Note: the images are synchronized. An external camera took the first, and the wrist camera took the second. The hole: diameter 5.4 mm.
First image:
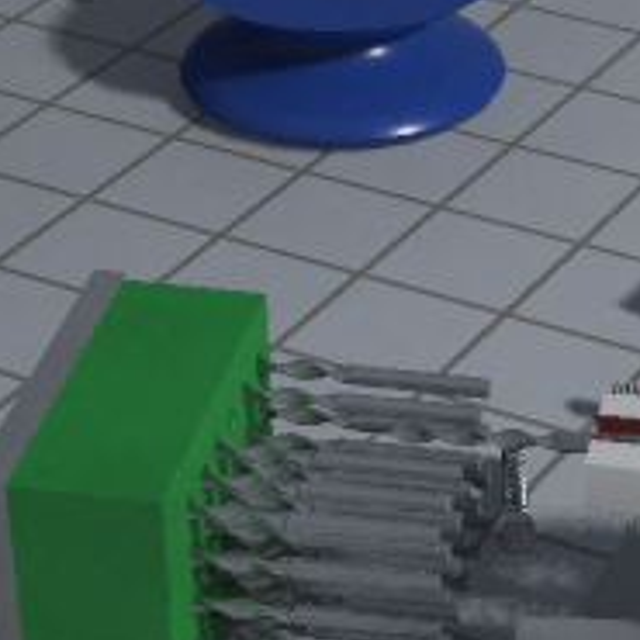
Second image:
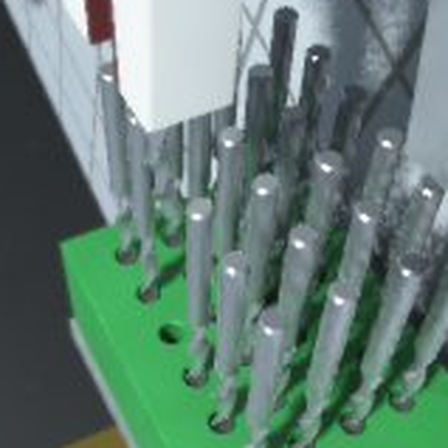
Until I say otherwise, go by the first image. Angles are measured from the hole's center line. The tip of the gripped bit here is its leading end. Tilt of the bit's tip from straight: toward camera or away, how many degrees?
Away, 14°

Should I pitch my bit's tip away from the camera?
No.

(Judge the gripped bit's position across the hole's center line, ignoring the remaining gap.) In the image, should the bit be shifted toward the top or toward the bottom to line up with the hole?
Toward the bottom

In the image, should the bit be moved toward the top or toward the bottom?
Bottom

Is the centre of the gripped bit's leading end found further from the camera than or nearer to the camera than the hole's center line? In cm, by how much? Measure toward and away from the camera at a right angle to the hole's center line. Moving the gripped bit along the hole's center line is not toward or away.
Further, 0.45 cm

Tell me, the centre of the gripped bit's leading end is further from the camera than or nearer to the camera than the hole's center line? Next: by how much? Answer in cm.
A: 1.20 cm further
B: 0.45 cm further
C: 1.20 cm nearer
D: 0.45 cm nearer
B
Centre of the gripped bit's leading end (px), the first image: [394, 432]
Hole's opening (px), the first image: [232, 420]
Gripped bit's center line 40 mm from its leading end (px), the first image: [566, 441]
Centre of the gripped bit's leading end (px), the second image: [166, 208]
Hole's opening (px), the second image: [172, 332]
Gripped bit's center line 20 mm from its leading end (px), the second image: [155, 150]
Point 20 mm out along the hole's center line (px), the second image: [171, 277]
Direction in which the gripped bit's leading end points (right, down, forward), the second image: [0.07, 0.31, 0.95]
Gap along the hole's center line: 3.51 cm
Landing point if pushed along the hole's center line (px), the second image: [169, 315]
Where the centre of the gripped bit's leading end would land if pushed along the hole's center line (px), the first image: [237, 415]
